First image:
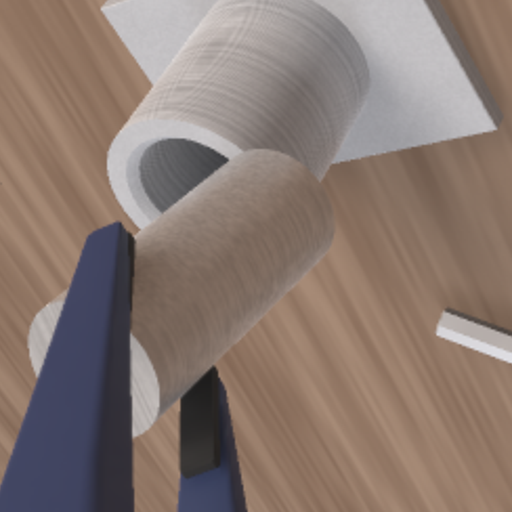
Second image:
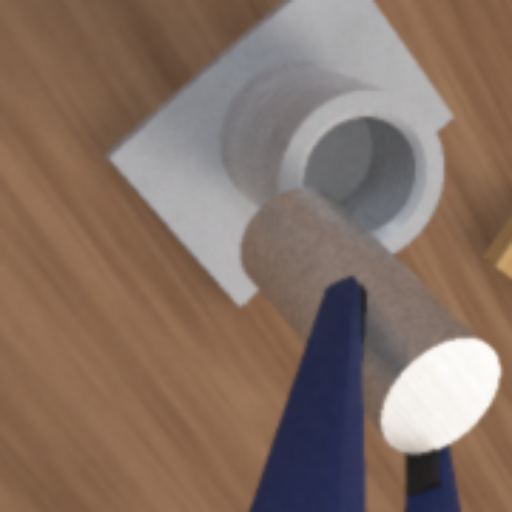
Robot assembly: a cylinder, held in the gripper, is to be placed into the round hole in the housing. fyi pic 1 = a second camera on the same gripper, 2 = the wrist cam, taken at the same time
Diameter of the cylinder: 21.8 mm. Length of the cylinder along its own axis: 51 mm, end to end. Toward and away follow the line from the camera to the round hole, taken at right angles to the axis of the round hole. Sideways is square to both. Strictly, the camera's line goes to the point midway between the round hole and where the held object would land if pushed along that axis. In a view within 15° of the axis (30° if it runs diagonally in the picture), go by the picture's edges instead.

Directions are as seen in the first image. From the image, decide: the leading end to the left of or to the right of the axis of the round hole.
right

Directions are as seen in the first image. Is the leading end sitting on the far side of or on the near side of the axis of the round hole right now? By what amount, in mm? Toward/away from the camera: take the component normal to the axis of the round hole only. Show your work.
The first image: leading end at [274, 210], round hole at [195, 197]
The second image: leading end at [293, 239], round hole at [364, 178]
Let g be the gap along the axis, d the offset away from the first image's camera, and s the offset to the right in the first image
s ≈ 12.3 mm
In the first image it looks -5.3 mm out along the axis: 0.78 g + 0.62 d - 0.02 s = -5.3
In the second image it looks 16.3 mm across the axis (down is positive): -0.97 d + 0.25 s = 16.3
Solving: g = 4.4 mm, d = -13.6 mm
Answer: near side, 13.6 mm

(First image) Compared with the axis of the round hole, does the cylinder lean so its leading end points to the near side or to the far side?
far side

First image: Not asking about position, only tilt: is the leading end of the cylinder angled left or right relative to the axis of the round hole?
right
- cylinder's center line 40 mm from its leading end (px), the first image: [137, 331]
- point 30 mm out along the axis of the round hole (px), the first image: [113, 321]
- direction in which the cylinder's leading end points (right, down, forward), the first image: [0.53, -0.45, 0.72]
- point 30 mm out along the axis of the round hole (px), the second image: [433, 220]
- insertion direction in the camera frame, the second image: [-0.43, -0.32, 0.85]
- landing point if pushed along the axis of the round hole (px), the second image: [285, 232]
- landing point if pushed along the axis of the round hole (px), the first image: [285, 192]

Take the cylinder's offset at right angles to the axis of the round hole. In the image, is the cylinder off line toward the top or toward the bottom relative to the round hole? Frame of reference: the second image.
Toward the bottom

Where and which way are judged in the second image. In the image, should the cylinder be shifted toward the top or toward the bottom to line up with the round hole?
Toward the top

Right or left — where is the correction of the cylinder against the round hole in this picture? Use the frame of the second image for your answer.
Right

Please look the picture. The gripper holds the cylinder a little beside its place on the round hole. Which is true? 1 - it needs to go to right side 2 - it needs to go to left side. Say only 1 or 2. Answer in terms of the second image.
1
